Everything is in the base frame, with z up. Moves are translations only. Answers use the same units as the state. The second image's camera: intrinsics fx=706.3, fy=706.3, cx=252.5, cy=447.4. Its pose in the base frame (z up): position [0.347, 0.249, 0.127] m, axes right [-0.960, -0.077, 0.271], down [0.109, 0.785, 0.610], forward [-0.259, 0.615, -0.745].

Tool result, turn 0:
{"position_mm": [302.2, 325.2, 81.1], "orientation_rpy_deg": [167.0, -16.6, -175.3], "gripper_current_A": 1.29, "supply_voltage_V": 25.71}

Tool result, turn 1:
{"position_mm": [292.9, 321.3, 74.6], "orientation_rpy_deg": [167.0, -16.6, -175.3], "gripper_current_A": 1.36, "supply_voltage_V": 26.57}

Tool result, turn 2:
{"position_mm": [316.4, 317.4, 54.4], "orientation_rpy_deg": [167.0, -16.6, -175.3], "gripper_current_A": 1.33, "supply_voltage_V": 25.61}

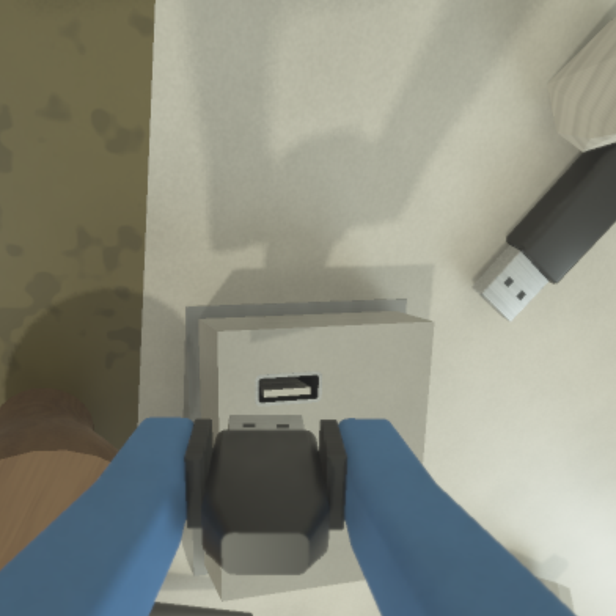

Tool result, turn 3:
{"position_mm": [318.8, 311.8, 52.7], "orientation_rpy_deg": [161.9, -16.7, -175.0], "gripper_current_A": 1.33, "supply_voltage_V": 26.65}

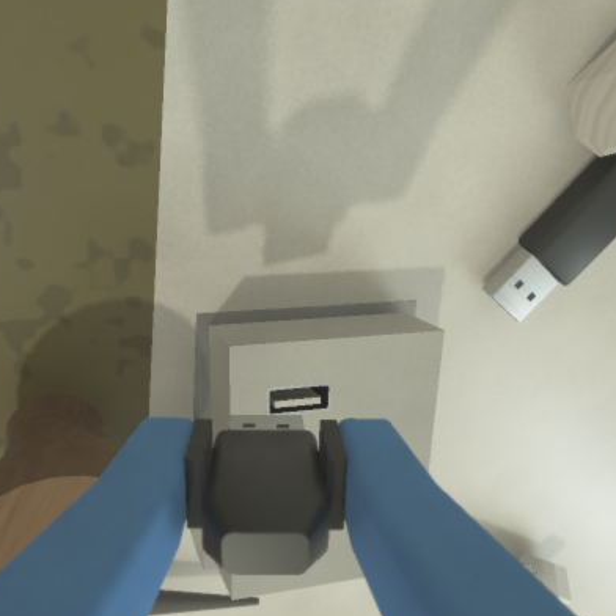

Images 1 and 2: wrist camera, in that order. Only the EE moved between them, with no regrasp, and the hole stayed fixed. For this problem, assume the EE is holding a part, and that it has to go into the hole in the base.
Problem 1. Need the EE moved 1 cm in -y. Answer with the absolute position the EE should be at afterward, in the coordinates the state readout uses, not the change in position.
[318.8, 301.8, 52.7]
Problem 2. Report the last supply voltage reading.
26.65 V
